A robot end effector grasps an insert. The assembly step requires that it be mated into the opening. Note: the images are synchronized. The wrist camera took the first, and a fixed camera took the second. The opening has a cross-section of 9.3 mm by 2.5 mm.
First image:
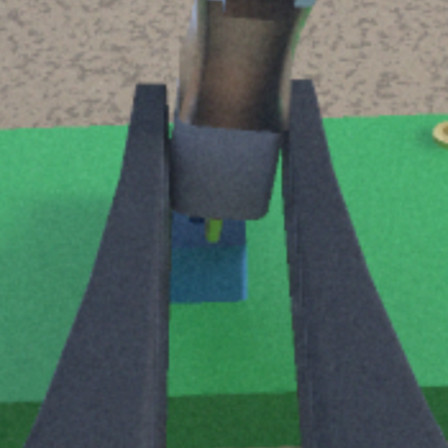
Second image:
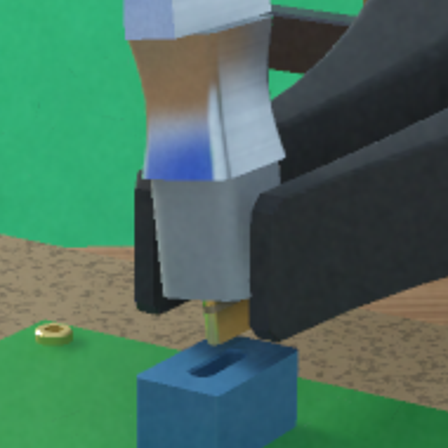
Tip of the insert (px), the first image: [212, 216]
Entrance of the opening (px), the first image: [198, 194]
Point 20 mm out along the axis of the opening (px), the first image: [191, 56]
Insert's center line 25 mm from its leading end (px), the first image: [241, 38]
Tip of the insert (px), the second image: [231, 335]
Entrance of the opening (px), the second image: [218, 362]
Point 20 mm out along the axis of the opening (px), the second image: [221, 184]
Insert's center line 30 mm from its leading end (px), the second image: [204, 64]
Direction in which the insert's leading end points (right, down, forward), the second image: [0.10, 0.96, 0.28]
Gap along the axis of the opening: 1.3 mm
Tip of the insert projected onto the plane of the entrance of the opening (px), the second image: [231, 346]
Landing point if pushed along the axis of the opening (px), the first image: [212, 224]
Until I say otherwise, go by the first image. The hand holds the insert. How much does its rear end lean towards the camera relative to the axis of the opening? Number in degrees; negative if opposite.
1
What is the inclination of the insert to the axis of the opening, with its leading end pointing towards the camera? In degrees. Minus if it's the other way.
-1
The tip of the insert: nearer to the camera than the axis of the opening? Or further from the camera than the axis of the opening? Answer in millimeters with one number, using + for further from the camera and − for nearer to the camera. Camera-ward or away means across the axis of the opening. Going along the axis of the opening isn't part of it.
-5.2
